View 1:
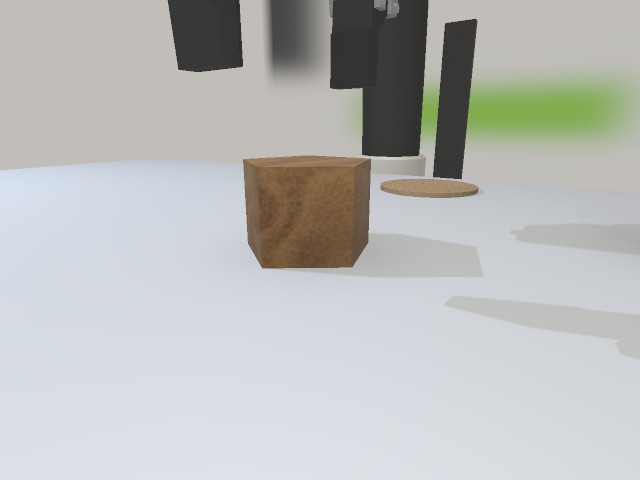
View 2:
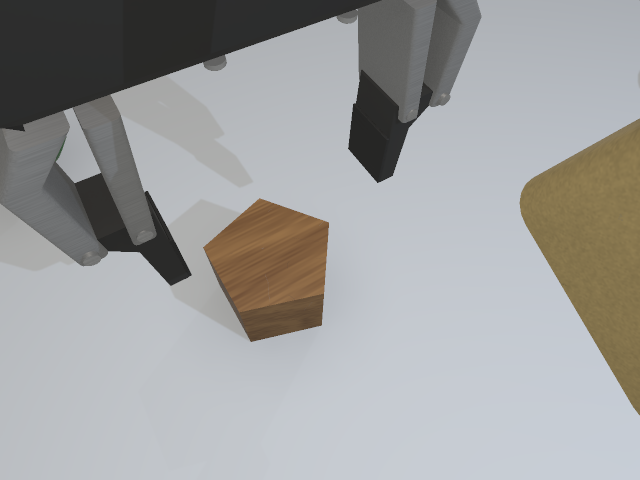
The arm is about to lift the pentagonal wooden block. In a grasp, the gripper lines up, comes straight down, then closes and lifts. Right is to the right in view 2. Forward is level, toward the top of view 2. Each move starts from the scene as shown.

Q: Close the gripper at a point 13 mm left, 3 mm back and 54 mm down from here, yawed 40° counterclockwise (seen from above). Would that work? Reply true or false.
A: true

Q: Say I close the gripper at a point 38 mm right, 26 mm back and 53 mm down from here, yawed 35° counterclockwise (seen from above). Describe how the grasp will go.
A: The fingers miss it, and close on air.

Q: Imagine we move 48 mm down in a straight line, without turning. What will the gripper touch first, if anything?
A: Nothing

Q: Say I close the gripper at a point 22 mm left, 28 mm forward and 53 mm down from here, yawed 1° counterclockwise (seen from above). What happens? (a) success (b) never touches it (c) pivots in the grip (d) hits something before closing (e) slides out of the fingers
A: e

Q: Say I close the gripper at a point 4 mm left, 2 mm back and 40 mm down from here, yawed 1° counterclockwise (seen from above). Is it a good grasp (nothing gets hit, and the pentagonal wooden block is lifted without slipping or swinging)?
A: Yes

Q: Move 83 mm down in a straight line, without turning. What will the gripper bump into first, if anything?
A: The table

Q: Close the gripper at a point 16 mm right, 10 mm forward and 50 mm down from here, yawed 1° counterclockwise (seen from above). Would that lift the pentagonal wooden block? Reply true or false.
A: false

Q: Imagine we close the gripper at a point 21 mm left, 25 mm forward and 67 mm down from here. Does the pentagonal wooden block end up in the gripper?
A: No.

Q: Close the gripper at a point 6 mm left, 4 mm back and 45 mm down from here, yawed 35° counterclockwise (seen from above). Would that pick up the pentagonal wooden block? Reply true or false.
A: true

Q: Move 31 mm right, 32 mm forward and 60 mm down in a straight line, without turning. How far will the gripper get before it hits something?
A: About 43 mm

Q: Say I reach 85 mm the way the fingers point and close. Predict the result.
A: A finger hits the table on the way in.

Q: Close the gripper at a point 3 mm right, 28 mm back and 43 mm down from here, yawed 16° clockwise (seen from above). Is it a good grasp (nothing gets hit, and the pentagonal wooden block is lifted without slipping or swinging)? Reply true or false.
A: true

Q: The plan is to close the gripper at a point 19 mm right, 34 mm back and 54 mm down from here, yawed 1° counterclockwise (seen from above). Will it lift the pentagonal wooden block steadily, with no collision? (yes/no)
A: no

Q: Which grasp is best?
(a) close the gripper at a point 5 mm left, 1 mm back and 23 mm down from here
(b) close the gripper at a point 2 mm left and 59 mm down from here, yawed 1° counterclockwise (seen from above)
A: (b)

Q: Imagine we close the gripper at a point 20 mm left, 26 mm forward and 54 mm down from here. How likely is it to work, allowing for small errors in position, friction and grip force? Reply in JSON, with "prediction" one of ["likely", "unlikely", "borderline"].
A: {"prediction": "borderline"}

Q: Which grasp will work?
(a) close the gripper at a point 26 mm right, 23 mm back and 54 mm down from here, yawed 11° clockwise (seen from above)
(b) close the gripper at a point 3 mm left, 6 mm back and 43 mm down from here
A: (b)
